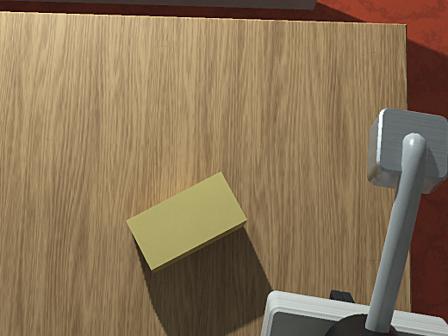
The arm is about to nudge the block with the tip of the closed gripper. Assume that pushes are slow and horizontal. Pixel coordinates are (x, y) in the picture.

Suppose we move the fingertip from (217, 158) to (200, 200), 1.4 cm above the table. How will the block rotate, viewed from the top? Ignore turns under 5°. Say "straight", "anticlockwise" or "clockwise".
clockwise
